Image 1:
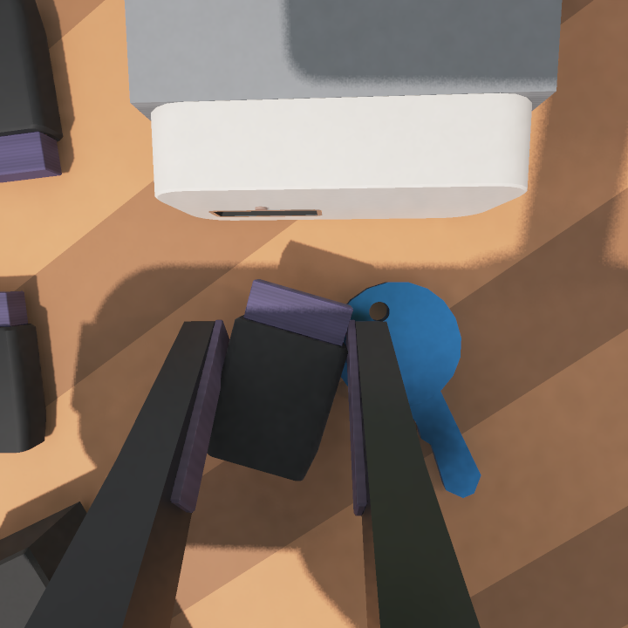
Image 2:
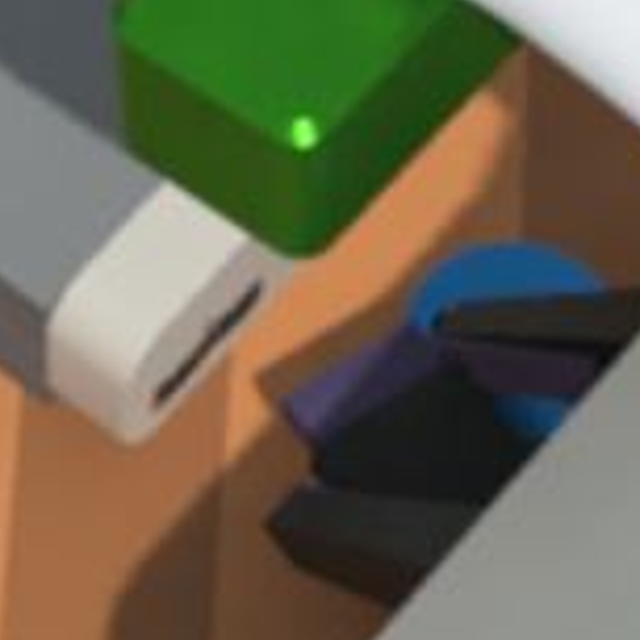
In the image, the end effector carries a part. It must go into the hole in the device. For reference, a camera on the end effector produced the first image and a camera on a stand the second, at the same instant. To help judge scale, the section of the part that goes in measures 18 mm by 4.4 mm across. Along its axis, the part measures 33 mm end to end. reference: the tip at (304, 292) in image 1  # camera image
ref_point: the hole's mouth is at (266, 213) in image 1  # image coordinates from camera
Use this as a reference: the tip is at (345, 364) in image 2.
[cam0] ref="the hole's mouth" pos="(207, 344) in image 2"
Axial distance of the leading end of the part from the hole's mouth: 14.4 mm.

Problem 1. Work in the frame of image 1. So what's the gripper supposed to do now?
Tilt the part's tail end 16° right and 4° toward the camera, pivoting on its tip. Move the part 6.6 mm left and 3.6 mm away from the camera. Then guide it straight in.
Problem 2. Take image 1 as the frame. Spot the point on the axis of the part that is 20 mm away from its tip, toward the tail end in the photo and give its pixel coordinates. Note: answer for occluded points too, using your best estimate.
(275, 396)
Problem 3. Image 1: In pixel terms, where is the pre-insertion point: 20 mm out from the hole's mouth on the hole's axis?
(268, 322)
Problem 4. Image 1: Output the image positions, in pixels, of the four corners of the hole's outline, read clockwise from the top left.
(212, 211), (316, 210), (317, 215), (221, 216)
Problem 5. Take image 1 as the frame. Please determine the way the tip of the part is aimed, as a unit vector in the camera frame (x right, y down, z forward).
[0.28, -0.95, -0.14]
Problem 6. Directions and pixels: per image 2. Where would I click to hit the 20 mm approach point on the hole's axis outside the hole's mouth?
(345, 446)
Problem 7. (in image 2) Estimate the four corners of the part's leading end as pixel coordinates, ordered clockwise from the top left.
(281, 396), (412, 316), (408, 333), (279, 412)
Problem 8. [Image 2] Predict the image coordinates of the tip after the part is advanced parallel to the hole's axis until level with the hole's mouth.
(246, 291)
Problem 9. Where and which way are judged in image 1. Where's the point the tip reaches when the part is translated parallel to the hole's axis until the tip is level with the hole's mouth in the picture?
(303, 209)
